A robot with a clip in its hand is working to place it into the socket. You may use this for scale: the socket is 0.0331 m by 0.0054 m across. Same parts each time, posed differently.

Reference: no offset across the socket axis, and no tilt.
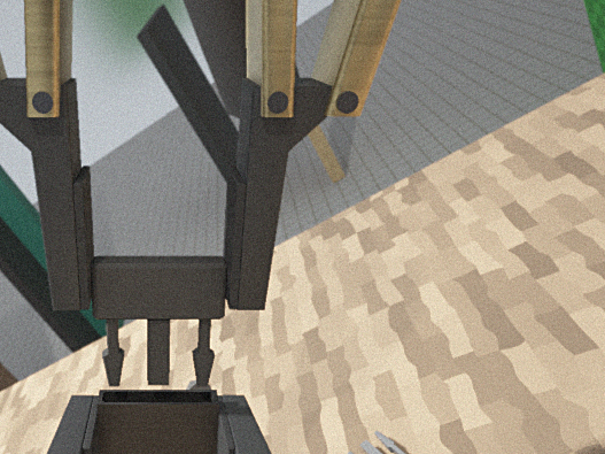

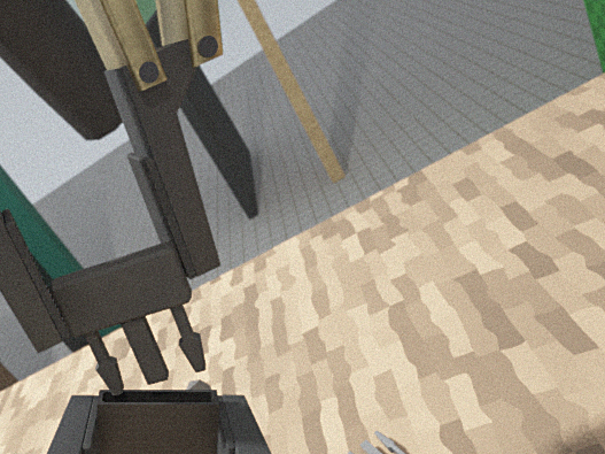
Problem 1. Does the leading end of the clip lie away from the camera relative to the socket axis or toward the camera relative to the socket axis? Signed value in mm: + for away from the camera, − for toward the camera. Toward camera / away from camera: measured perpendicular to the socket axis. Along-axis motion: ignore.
0
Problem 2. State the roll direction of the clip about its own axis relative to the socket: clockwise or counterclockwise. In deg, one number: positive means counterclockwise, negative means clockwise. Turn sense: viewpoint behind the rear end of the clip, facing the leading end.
-4
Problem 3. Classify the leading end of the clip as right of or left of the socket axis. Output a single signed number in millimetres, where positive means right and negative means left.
0
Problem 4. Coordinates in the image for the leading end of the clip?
(158, 379)
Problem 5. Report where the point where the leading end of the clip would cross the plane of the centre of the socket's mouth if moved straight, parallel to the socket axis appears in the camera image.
(158, 396)

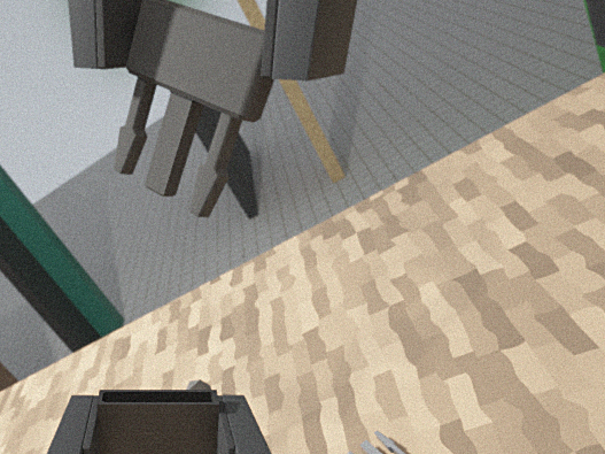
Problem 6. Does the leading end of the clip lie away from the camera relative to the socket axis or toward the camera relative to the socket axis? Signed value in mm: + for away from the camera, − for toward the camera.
-9
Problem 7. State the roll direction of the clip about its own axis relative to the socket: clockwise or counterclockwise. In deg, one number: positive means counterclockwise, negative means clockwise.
-44
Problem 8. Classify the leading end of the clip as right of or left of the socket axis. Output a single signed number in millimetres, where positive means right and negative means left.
0
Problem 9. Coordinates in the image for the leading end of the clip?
(159, 192)
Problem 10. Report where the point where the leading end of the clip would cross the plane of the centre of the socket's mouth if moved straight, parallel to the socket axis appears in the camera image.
(158, 413)

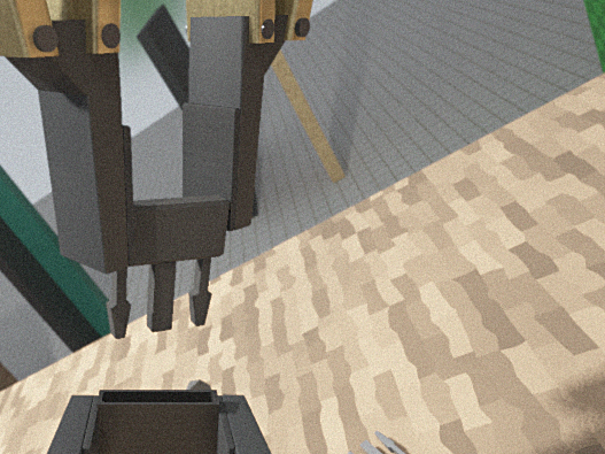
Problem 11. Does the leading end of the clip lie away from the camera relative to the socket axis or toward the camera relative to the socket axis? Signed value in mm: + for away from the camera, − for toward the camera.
9
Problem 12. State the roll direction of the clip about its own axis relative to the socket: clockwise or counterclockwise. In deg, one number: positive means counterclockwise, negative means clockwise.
23
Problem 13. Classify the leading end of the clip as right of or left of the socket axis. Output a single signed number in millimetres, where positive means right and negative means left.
0
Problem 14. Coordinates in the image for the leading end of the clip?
(158, 328)
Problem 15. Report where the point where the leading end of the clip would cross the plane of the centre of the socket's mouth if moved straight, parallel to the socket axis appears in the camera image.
(158, 380)

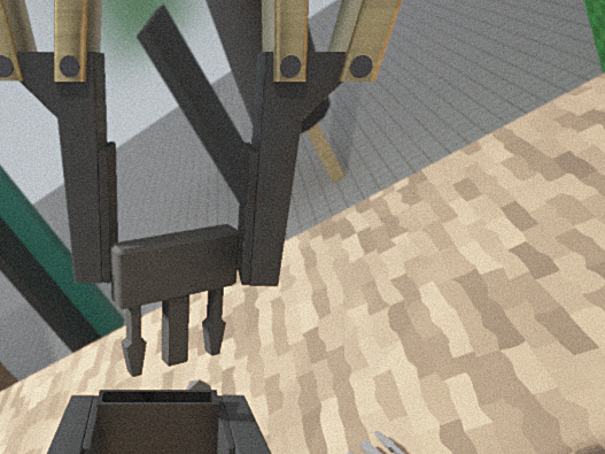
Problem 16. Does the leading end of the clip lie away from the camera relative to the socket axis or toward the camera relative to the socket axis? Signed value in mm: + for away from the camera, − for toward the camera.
2
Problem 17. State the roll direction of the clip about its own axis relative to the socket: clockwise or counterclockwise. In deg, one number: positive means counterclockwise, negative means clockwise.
26
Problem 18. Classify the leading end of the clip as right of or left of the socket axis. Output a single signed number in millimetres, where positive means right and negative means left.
5
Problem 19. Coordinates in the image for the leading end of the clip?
(174, 361)
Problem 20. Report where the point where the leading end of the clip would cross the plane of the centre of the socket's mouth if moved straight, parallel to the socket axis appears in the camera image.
(173, 393)

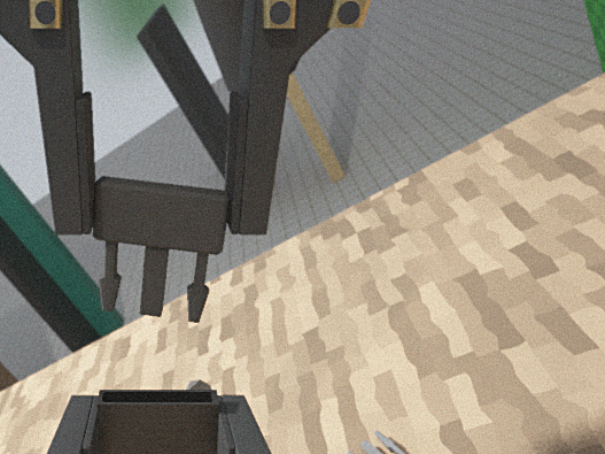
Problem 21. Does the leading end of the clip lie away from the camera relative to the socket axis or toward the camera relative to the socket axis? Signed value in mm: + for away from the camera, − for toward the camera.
11
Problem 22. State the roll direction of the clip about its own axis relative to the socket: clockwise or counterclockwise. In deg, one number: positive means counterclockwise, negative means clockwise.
-7
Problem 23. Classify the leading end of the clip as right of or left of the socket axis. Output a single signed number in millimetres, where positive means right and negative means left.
-2
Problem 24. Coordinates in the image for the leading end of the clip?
(151, 313)
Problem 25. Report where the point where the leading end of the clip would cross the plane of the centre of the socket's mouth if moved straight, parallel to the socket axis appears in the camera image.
(151, 376)

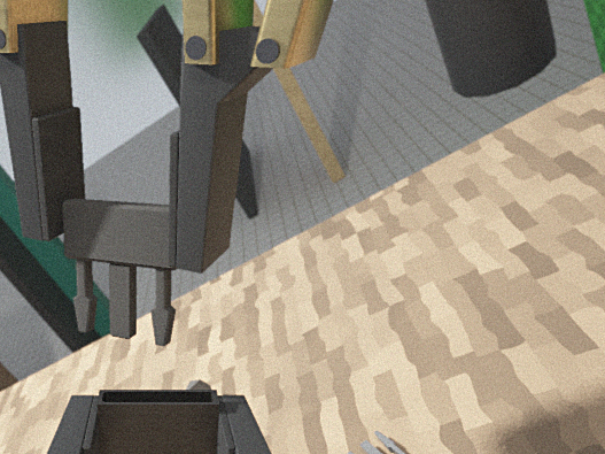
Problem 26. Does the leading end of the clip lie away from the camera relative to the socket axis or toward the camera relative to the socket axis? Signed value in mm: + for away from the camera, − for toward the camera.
6
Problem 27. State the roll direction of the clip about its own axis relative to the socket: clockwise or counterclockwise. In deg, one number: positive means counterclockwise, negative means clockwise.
-27
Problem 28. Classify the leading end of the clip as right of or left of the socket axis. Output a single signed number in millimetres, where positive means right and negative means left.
-10
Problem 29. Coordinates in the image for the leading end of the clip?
(123, 336)
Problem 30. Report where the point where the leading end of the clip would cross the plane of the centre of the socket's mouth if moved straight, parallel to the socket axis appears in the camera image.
(124, 385)
